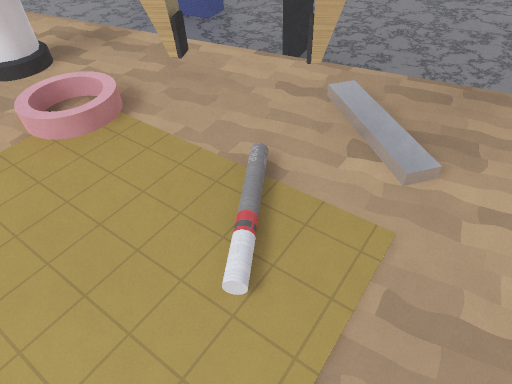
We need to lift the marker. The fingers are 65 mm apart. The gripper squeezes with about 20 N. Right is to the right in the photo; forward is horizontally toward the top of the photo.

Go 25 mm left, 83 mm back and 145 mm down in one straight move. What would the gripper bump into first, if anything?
The table
